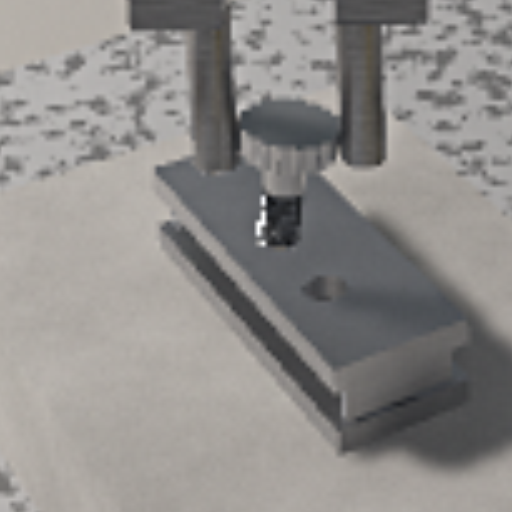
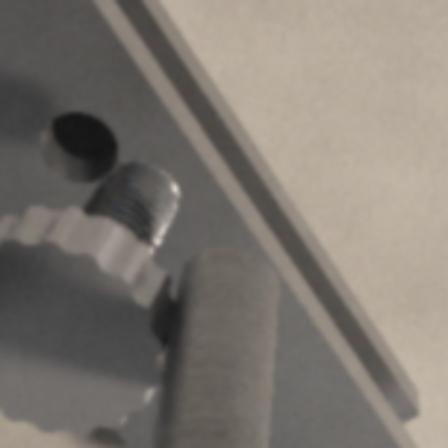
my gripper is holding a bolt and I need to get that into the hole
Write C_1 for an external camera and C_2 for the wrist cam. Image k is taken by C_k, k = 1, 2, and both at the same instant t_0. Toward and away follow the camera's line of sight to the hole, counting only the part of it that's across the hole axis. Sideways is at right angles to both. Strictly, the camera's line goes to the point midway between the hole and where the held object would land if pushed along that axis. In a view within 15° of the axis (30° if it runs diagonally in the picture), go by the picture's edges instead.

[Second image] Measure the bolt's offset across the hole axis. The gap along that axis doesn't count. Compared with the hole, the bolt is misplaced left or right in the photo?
Right
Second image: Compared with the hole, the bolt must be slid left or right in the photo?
Left
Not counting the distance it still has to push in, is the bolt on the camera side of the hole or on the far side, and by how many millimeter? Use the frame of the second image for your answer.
On the camera side, 5 mm.
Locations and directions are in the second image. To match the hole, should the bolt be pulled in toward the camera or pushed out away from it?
Pushed out
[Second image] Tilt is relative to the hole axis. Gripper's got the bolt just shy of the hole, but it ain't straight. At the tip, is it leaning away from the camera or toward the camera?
Toward
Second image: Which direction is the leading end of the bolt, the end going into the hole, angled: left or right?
right
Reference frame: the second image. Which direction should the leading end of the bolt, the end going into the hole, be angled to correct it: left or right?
left
